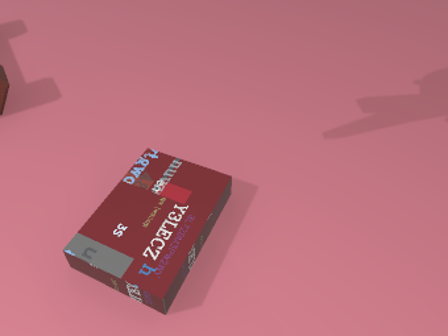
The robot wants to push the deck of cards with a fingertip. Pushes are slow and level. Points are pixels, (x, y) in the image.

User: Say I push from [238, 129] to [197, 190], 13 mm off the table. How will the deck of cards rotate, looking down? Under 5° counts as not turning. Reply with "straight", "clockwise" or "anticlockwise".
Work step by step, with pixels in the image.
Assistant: In the image, it goes mostly down.
The center of mass is at [155, 219]. Projected to the push's height, it's at [154, 215].
The push's line passes right of the center of mass.
Pushing down, right of the center of mass, turns it clockwise.
Answer: clockwise
